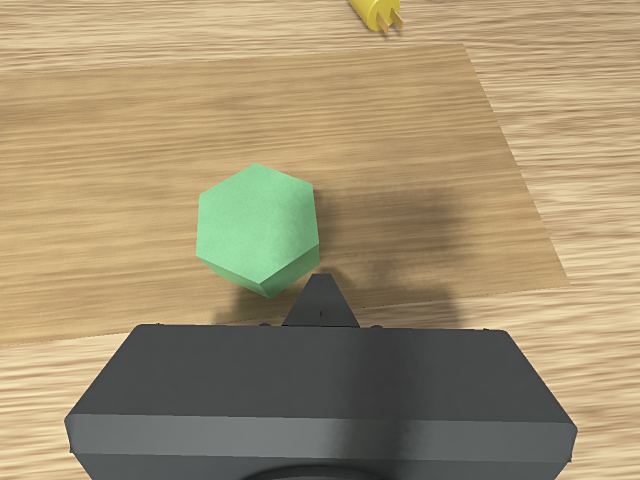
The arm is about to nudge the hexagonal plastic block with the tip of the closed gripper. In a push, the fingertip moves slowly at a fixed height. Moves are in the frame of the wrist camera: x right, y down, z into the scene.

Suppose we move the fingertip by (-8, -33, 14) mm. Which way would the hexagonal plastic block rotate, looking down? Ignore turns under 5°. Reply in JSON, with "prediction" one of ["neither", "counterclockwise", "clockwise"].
{"prediction": "counterclockwise"}

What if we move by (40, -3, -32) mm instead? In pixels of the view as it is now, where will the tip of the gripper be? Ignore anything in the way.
(424, 289)

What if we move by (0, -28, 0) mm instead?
(321, 229)
